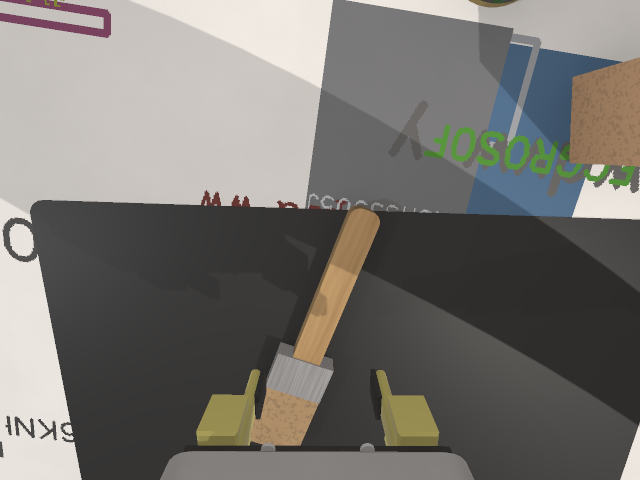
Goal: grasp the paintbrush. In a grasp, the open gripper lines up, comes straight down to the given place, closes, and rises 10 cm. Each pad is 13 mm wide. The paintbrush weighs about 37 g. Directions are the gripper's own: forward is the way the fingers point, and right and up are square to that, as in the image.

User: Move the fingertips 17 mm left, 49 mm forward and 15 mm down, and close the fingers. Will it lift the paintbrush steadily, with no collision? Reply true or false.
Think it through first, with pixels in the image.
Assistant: Open fingertips: (253, 349) and (332, 350)
Their height above the table: 5 mm
Way in: clear.
The fingers overlap it by 8 mm from their tips.
Width at the pads: 32 mm
Once gripped, the pads press on it about 15° from head-on.
Weight: about 37 g
Center of mass: (307, 353), 5 mm horizontally from the middle of where it's gripped
The pads can hold that.
Answer: true

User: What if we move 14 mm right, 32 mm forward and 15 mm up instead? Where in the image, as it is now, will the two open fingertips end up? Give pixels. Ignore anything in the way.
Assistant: (299, 319) and (388, 319)

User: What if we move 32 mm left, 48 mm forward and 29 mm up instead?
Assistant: (224, 285) and (308, 285)
